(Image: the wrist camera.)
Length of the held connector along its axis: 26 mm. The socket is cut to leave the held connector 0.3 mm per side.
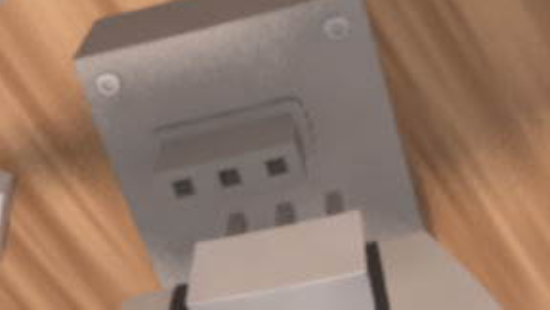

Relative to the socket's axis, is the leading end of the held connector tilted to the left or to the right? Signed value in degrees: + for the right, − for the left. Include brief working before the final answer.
Leading end at (285, 209)
20 mm back along its center line: (284, 286)
If it were straight, that would be at (288, 280)
The difference has a component of 3.7 px to the left
At about 7.16 px/mm, that's 3.7 / 7.16 = 0.5 mm
Its back end leans asin(0.5 / 20) = 1° that way, so its leading end points to the right
Final answer: 1
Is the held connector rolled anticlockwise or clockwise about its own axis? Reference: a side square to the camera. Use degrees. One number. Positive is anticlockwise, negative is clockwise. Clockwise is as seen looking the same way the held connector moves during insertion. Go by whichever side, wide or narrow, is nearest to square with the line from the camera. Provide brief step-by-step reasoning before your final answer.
Across its leading end, its midline runs from (230, 220) to (341, 196)
Square to the camera, that would run from (228, 207) to (343, 209)
So it's rolled about 16° anticlockwise
Final answer: 16
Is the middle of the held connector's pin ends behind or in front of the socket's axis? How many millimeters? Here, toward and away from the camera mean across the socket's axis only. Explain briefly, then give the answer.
Leading end at (285, 209), socket at (229, 179)
Gap along the axis ≈ 4.5 mm
Pushed straight in, it lands at (285, 195)
Its miss has a component of 13.7 px away from the viewer
Scale that way ≈ 5.1 px/mm
Offset = 13.7 / 5.1 = 2.7 mm
Final answer: behind, 2.7 mm
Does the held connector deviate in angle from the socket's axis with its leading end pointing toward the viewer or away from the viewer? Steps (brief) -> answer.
If it were straight, the held connector would be seen about 32° from end-on
It's seen about 35° from end-on
Its back end leans 35 - 32 = 3° away from the viewer, so its leading end points toward the viewer
Final answer: toward
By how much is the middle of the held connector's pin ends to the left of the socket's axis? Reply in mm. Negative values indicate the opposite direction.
-9.2
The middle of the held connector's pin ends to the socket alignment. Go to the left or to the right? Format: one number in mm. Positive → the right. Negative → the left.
-9.2
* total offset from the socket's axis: 9.5 mm
